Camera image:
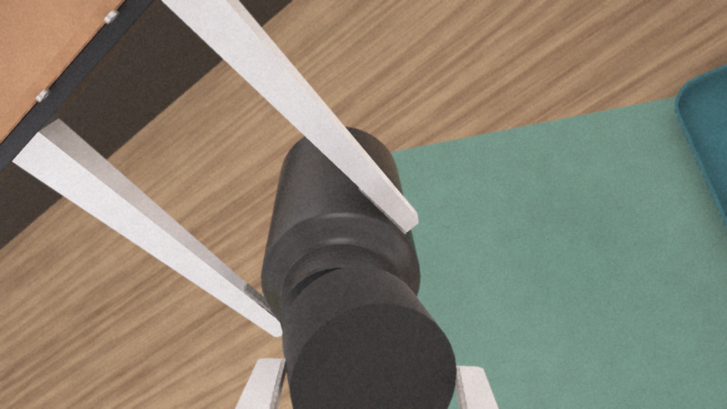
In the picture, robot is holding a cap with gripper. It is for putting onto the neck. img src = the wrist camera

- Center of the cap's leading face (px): [354, 334]
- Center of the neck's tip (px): [341, 318]
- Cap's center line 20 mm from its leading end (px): [367, 364]
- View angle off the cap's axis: 27°
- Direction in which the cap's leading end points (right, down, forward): [-0.20, -0.23, 0.95]
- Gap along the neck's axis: 10.7 mm
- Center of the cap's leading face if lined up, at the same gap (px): [342, 338]
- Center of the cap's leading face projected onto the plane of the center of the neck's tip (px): [353, 314]

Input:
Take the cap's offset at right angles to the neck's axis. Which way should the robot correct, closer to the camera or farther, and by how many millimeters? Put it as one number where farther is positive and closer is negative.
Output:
+1.4 mm

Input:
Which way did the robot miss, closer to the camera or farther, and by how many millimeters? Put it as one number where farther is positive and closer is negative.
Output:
-1.4 mm

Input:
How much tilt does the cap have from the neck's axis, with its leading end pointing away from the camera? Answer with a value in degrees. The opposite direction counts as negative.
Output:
13

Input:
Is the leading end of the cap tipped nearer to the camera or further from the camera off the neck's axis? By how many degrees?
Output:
13° further

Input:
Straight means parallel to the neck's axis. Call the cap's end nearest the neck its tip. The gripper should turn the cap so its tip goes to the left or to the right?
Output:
So the tip goes to the right.

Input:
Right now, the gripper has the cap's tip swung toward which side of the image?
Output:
Left
